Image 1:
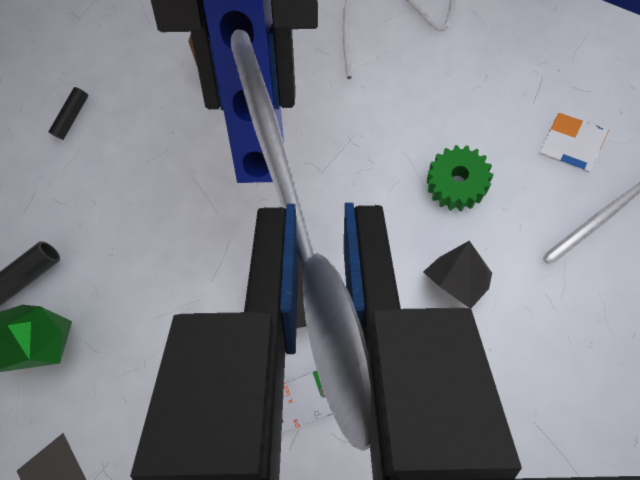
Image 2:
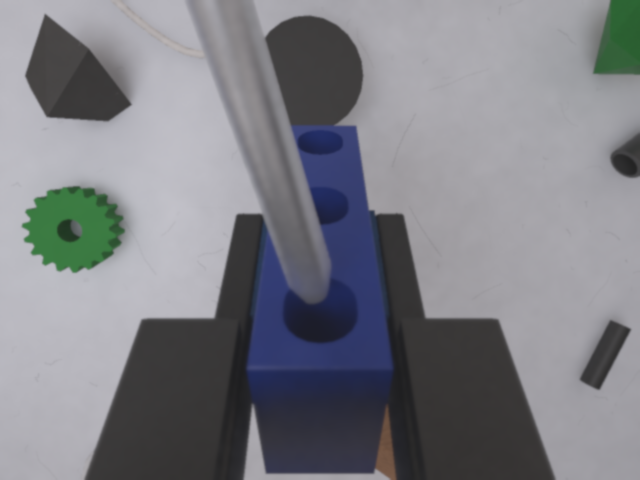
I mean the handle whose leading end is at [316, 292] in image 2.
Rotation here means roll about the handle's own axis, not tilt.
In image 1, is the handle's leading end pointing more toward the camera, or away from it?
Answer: away

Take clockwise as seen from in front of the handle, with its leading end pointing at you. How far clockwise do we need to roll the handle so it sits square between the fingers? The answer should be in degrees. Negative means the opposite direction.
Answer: +13
